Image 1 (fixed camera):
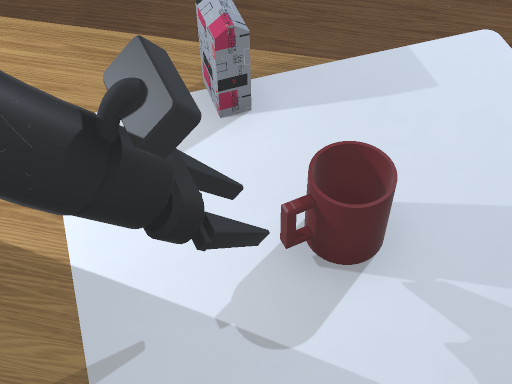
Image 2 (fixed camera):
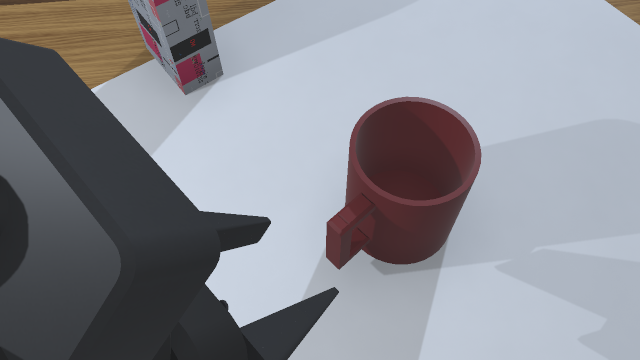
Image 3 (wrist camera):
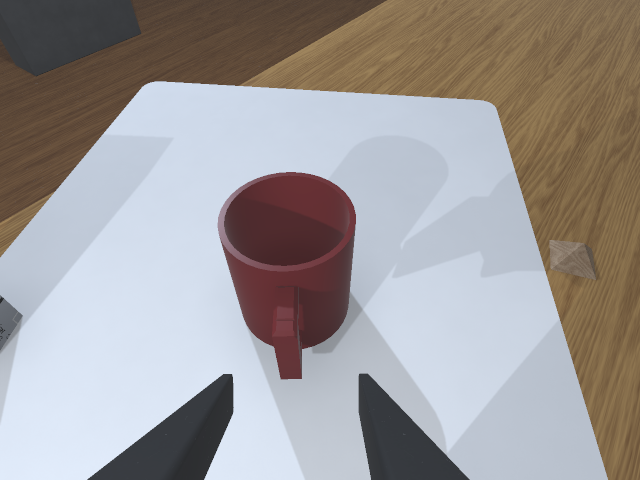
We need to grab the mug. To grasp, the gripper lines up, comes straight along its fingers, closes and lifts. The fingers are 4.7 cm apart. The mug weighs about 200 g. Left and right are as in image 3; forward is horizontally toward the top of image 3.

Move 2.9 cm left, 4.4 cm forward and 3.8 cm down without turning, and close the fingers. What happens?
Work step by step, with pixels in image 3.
Open fingertips: [201, 335] and [291, 335]
Their height above the table: 5.4 cm
Way in: a finger hits the mug at [288, 336].
Answer: A finger hits the mug on the way in.

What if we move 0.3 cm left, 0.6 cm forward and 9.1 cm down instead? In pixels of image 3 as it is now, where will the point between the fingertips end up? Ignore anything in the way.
[299, 442]

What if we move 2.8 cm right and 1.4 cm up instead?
[375, 377]

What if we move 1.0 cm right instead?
[321, 392]

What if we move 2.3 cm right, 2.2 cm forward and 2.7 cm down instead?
[349, 366]
